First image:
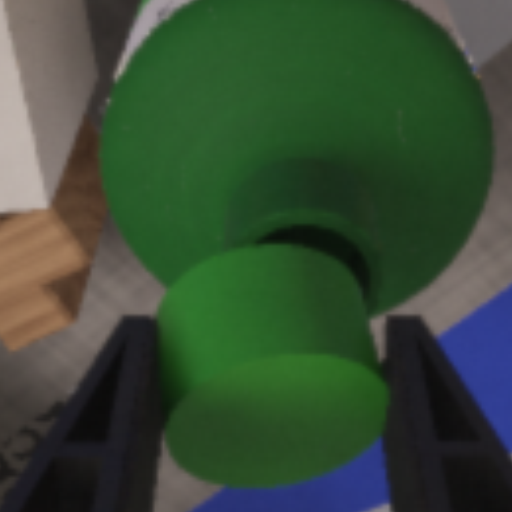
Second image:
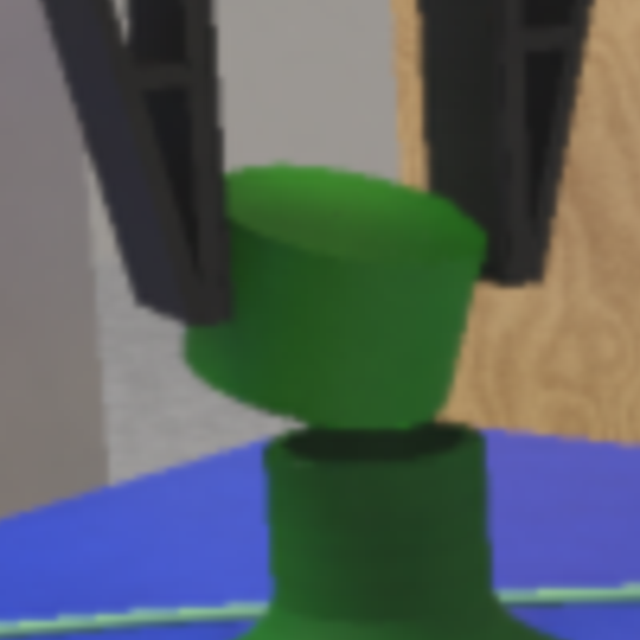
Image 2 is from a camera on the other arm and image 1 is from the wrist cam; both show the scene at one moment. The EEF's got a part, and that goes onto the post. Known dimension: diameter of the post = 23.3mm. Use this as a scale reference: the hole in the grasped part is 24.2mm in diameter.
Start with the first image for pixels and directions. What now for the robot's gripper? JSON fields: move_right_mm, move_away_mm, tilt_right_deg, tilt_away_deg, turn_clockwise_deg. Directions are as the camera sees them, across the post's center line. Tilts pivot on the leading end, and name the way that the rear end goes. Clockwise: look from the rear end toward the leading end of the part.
{"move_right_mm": 6.2, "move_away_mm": 0.0, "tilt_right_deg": -9, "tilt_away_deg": -16, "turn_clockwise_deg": 0}
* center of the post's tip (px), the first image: (303, 282)
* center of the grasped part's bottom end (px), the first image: (258, 315)
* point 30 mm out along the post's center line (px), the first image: (309, 424)
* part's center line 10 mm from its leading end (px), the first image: (270, 375)
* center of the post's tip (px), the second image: (373, 439)
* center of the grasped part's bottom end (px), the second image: (314, 373)
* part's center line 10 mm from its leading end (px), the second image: (333, 283)
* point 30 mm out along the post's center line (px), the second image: (358, 153)
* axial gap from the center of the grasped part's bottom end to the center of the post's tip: 8 mm
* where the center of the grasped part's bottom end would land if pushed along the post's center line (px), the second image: (319, 447)
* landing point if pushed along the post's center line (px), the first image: (259, 283)
